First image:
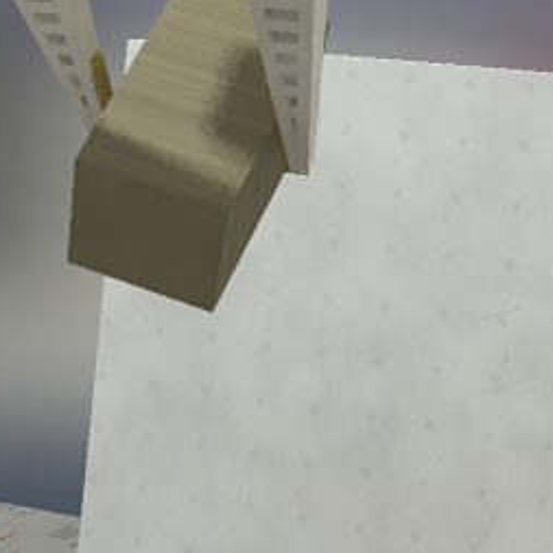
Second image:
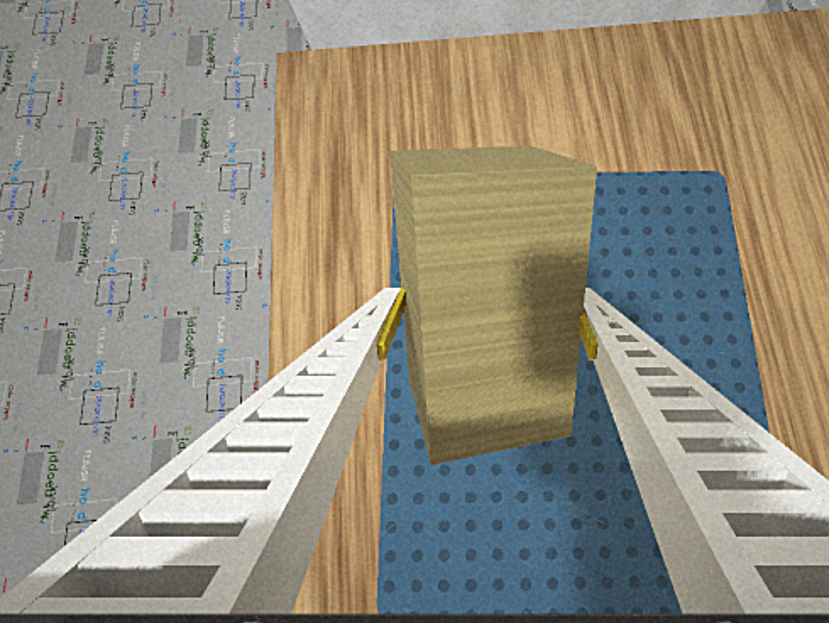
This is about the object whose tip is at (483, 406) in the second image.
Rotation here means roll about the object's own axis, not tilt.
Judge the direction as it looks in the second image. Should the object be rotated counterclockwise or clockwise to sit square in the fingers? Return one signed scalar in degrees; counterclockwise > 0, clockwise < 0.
-17
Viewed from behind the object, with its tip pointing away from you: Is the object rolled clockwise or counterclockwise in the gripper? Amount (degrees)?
17 deg counterclockwise
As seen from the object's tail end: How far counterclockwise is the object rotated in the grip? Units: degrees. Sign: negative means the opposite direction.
17
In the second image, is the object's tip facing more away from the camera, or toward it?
away
